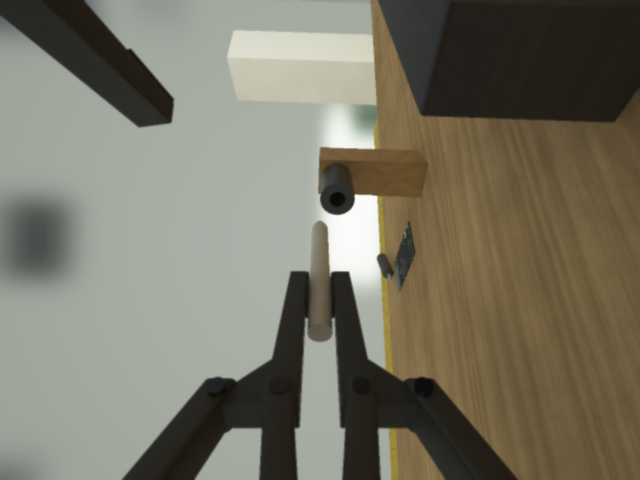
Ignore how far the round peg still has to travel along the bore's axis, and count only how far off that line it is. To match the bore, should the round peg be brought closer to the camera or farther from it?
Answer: Closer
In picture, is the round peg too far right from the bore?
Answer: No
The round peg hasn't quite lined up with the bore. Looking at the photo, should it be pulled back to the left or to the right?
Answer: It should be pulled back to the right.
